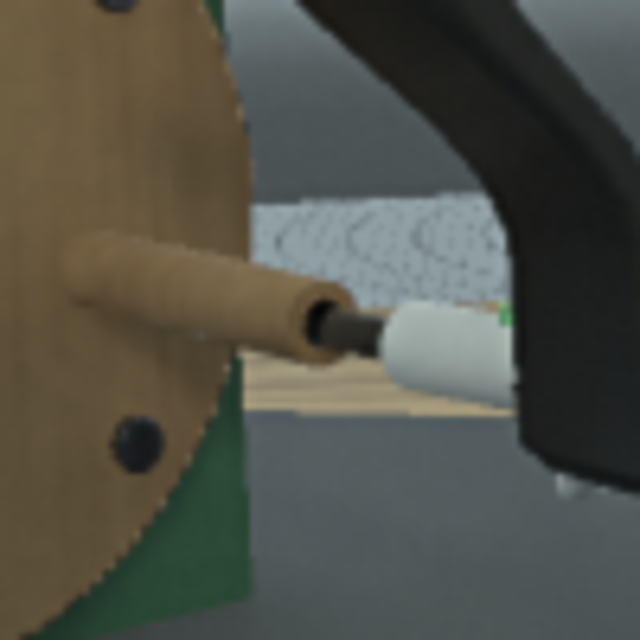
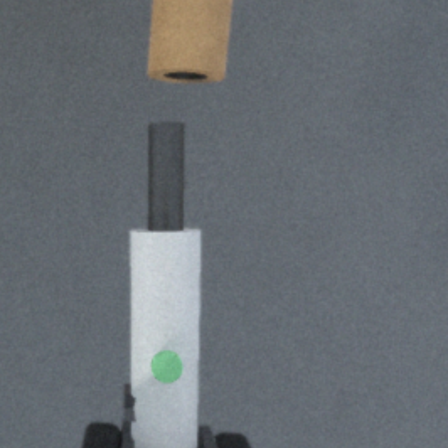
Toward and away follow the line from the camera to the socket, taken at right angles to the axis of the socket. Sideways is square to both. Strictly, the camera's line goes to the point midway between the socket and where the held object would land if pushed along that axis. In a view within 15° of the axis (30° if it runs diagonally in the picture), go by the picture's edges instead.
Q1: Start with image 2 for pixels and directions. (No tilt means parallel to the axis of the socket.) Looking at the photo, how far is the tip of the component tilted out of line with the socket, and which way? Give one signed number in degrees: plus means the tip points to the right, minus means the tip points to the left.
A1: -5°
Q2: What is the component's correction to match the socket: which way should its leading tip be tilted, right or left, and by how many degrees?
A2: Right, 5 degrees
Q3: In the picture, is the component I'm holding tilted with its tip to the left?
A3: Yes
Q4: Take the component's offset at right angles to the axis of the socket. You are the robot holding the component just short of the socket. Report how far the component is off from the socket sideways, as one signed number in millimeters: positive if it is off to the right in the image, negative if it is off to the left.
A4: -1.6 mm
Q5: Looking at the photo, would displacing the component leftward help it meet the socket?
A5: No
